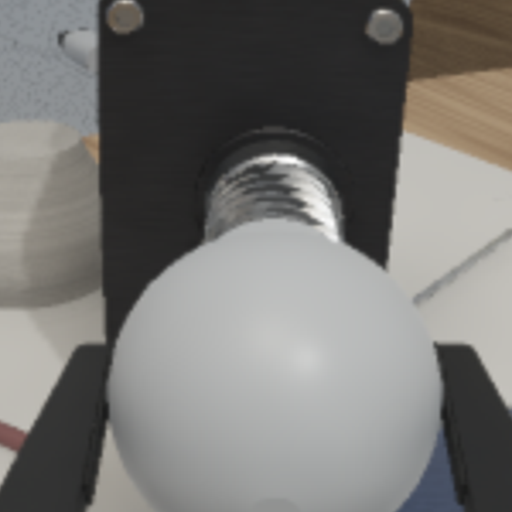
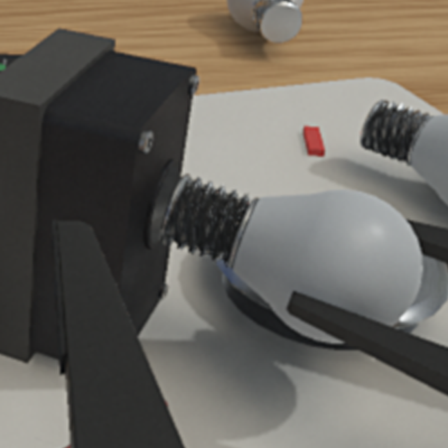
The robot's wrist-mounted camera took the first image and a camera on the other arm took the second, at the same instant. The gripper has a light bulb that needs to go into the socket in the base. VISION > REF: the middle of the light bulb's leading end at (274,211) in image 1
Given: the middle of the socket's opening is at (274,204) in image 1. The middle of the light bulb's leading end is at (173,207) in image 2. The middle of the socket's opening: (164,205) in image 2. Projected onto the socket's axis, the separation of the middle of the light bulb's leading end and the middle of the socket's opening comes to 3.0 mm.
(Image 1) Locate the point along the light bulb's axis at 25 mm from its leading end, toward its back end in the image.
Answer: (274,281)
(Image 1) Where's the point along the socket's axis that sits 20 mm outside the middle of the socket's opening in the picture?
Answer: (275,248)
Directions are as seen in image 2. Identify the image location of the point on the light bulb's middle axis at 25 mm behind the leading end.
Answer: (244,233)
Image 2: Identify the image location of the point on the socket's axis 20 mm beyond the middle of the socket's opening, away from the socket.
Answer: (222,220)
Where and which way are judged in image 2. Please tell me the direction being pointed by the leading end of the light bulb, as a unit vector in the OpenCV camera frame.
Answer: [-0.89, -0.35, 0.31]
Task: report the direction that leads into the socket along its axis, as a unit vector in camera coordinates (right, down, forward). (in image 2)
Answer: [-0.89, -0.27, 0.36]
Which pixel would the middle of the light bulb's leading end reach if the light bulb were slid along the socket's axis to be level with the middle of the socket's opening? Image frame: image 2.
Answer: (164,205)
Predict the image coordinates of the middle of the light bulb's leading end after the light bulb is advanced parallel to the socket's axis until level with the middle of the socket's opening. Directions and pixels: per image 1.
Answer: (274,204)
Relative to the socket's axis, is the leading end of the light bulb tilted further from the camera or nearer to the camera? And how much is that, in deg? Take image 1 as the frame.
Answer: nearer, 6°
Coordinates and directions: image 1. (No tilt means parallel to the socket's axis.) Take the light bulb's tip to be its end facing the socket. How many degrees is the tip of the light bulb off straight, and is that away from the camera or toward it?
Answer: 6°, toward the camera
